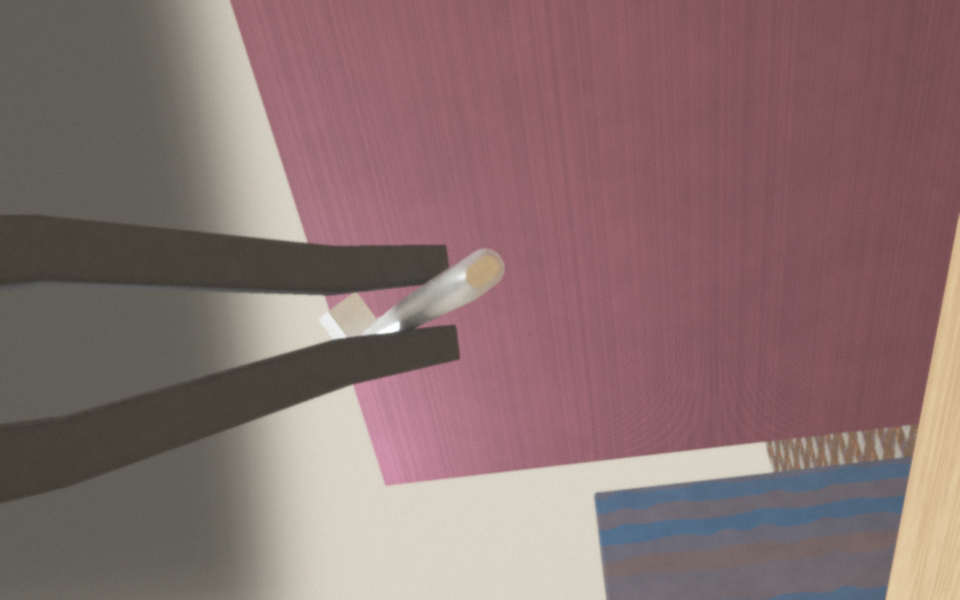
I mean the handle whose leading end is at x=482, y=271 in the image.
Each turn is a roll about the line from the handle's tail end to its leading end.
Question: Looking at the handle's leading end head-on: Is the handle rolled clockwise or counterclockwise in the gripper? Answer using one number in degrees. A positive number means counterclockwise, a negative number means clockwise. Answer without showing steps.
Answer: 30
